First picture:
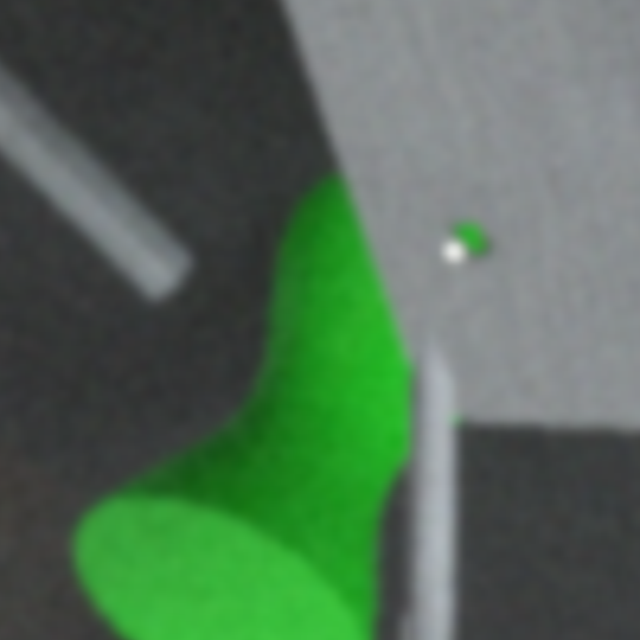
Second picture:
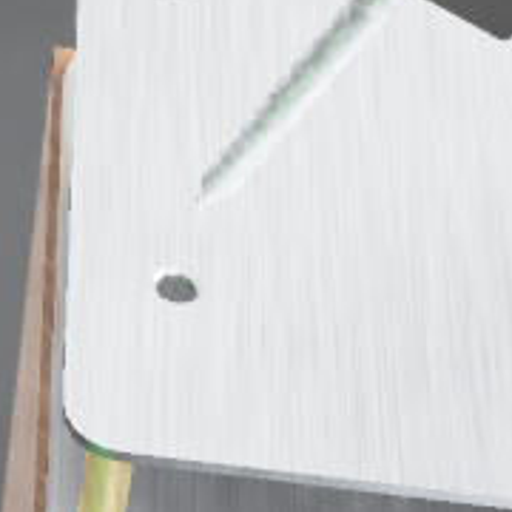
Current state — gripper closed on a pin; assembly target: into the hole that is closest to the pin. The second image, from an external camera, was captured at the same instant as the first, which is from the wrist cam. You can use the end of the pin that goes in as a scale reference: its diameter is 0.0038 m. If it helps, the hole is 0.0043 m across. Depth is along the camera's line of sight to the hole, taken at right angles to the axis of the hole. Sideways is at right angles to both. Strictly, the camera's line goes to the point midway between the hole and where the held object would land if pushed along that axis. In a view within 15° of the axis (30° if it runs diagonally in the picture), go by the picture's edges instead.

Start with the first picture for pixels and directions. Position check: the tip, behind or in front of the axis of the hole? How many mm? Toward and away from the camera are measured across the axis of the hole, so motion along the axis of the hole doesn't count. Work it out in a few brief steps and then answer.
The first picture: tip at [430, 336], hole at [469, 243]
The second picture: tip at [196, 206], hole at [176, 284]
Let g be the gap along the axis, d the offset away from the first picture's camera, and s the offset to the right in the first picture
s ≈ 1.2 mm
In the first picture it looks 9.4 mm out along the axis: 0.66 g + 0.75 d = 9.4
In the second picture it looks 8.6 mm out along the axis: 0.67 g - 0.63 d - 0.39 s = 8.6
Solving: g = 13.9 mm, d = 0.3 mm
Final answer: behind, 0.3 mm

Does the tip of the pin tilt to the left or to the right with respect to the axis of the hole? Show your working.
Tip at [430, 336]
30 mm back along its center line: [427, 584]
If it were straight, that would be at [306, 558]
The difference has a component of 118.1 px to the right
At about 11.72 px/mm, that's 118.1 / 11.72 = 10.1 mm
Its rear end leans asin(10.1 / 30) = 20° that way, so its tip points to the left
Final answer: left

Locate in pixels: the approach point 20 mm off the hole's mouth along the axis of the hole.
[398, 368]

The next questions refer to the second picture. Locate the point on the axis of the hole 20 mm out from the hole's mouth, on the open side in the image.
[196, 159]

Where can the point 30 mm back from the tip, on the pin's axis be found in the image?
[328, 53]

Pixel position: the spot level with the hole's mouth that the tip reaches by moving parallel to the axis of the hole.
[182, 292]

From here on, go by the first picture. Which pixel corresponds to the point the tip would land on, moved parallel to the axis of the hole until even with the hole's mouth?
[477, 252]

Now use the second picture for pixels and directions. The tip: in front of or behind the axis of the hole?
in front
